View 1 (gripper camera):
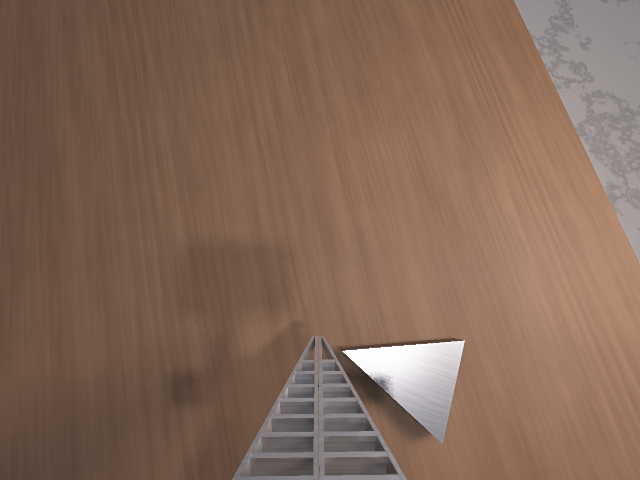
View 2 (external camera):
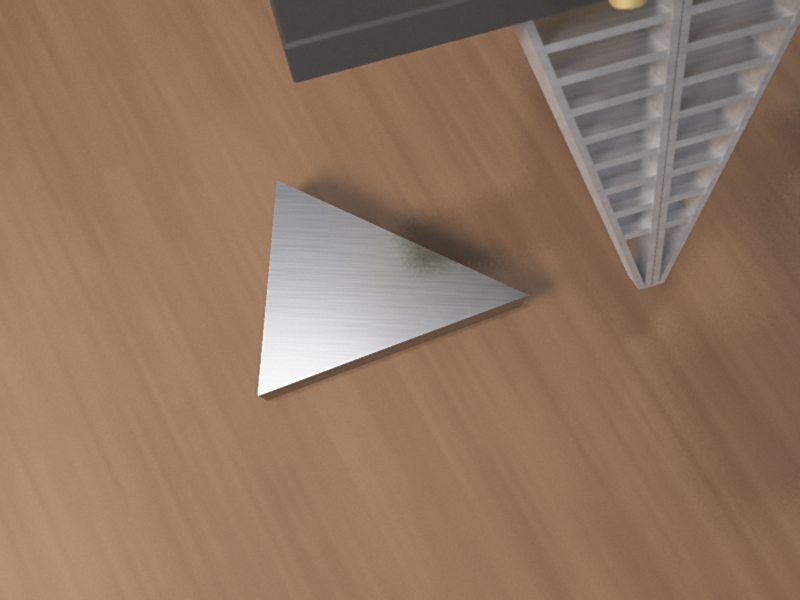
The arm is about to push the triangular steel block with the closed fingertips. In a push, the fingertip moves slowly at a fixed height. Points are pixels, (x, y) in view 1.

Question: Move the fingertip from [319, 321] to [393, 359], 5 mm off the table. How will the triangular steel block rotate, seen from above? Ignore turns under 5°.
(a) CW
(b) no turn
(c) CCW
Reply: c
